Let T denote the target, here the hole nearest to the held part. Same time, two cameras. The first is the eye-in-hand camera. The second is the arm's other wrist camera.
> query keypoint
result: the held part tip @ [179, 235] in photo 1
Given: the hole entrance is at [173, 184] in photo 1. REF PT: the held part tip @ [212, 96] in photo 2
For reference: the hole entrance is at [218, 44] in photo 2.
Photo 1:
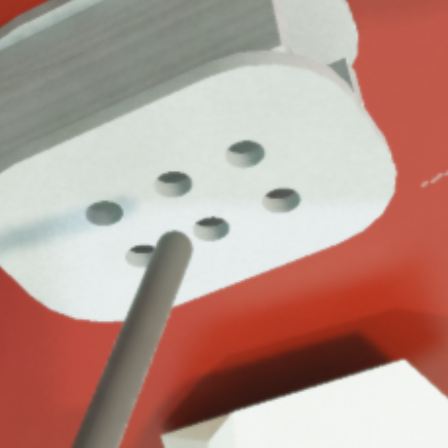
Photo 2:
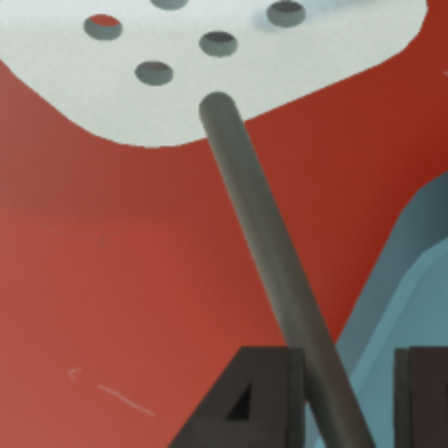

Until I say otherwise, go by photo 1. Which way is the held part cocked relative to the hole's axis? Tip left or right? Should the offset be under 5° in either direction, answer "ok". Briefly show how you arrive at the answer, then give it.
Tip at [179, 235]
20 mm back along its center line: [120, 382]
If it were straight, that would be at [195, 395]
The difference has a component of 73.6 px left
At about 10.37 px/mm, that's 73.6 / 10.37 = 7.1 mm
Its rear end leans asin(7.1 / 20) = 21° that way, so its tip points right
So: Right
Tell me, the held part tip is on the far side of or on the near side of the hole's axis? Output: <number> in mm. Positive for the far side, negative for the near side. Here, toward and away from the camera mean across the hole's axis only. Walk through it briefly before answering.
Photo 1: tip at [179, 235], hole at [173, 184]
Photo 2: tip at [212, 96], hole at [218, 44]
Let g be the gap along the axis, d the offset away from photo 1's camera, and s the offset to the right in photo 1
s ≈ 0.2 mm
In photo 1 it looks 5.5 mm out along the axis: 0.74 g + 0.68 d = 5.5
In photo 2 it looks 5.6 mm out along the axis: 0.75 g - 0.64 d + 0.17 s = 5.6
Solving: g = 7.4 mm, d = 0.0 mm
So: 0.0
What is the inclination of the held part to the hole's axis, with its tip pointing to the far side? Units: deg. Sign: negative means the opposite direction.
3
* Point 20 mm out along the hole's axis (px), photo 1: [187, 331]
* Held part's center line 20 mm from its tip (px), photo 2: [272, 248]
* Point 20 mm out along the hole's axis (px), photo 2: [204, 194]
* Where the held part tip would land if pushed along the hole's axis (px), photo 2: [217, 44]
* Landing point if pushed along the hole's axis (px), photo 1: [174, 184]
